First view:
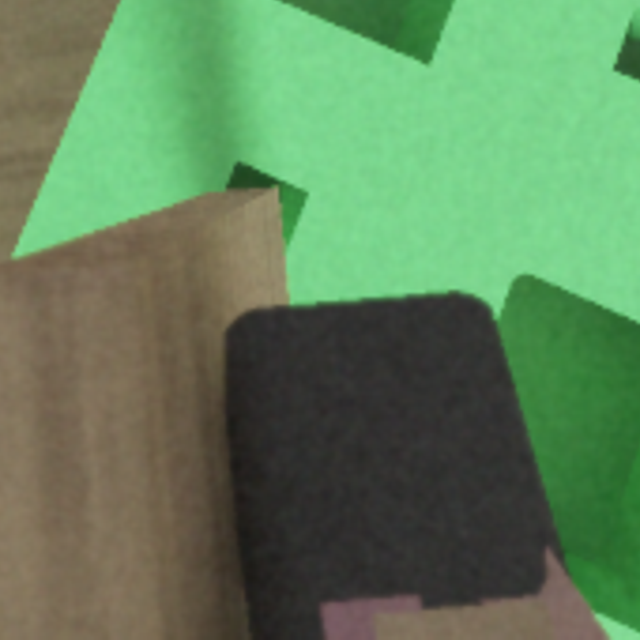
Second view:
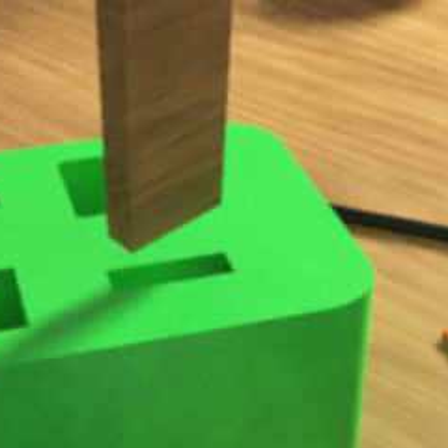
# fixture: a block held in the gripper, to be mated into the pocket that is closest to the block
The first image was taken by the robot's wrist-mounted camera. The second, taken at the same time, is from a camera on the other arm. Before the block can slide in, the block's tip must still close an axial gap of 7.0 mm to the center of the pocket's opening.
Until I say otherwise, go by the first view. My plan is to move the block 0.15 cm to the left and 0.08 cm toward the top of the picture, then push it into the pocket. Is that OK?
Not yet. Tilt the block's rear end 9 degrees to the right and 2 degrees toward the bottom of the picture, pivoting on its tip. Roll it 28 degrees clockwise, as seen from its rear end. Then make that move, and guide it straight in.
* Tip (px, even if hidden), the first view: (255, 312)
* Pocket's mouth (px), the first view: (228, 287)
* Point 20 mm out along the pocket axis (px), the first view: (251, 328)
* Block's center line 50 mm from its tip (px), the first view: (178, 429)
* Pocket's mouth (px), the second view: (170, 271)
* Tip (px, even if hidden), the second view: (165, 223)
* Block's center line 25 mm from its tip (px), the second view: (166, 59)
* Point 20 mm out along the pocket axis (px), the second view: (161, 141)
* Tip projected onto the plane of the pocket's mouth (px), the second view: (168, 265)
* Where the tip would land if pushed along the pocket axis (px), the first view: (247, 298)
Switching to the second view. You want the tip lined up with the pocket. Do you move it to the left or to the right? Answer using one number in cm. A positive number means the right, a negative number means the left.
0.02
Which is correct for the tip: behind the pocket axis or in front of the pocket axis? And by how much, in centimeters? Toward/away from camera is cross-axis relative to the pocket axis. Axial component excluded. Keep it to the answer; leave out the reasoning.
Behind, 0.17 cm
